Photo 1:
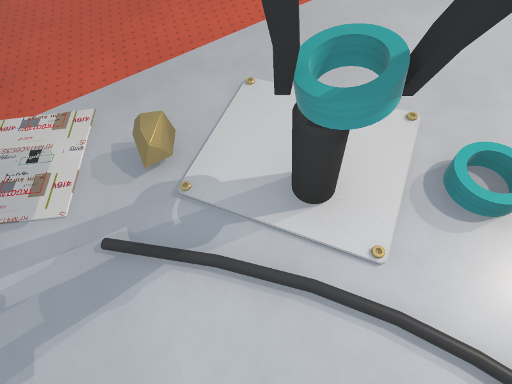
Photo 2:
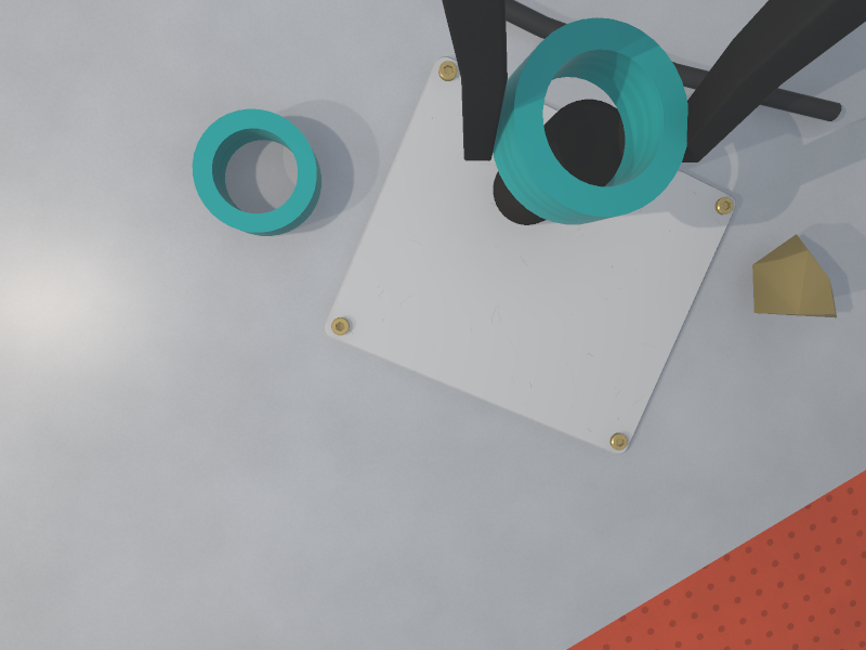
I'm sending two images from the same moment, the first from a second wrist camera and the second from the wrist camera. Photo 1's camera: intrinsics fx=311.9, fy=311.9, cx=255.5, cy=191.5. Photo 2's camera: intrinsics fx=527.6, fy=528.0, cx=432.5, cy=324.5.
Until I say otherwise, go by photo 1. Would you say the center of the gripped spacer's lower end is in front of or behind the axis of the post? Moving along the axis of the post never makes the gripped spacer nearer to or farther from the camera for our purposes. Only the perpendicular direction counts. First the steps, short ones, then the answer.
Photo 1: leading end at [346, 90], post at [322, 108]
Photo 2: leading end at [571, 138], post at [592, 148]
Let g be the gap along the axis, d the offset away from photo 1's camera, and s the offset to the right in photo 1
s ≈ 8.4 mm
In photo 1 it looks 7.7 mm out along the axis: 0.71 g + 0.7 d - 0.03 s = 7.7
In photo 2 it looks -2.7 mm out along the axis: 0.43 g - 0.65 d - 0.63 s = -2.7
Solving: g = 9.2 mm, d = 2.1 mm
Answer: Behind

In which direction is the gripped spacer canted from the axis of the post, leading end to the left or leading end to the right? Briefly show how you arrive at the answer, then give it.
Leading end at [346, 90]
10 mm back along its center line: [347, 69]
If it were straight, that would be at [351, 68]
The difference has a component of 3.4 px to the left
At about 2.81 px/mm, that's 3.4 / 2.81 = 1.2 mm
Its tail end leans asin(1.2 / 10) = 7° that way, so its leading end points to the right
Answer: Right

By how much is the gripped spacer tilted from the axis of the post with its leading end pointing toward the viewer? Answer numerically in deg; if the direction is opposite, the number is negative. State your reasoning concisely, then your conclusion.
If it were straight, the gripped spacer would be seen about 49° from end-on
It's seen about 46° from end-on
Its tail end leans 49 - 46 = 3° toward the viewer, so its leading end points away from the viewer
Answer: -3
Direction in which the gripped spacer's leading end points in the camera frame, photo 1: [0.22, 0.49, 0.85]
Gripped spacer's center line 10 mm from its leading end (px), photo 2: [593, 125]
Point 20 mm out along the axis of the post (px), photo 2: [628, 125]
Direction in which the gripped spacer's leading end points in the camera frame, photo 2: [-0.22, -0.07, 0.97]
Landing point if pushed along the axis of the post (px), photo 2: [559, 148]
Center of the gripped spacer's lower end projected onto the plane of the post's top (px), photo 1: [343, 107]

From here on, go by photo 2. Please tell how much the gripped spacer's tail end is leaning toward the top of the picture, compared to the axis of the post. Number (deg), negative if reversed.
1
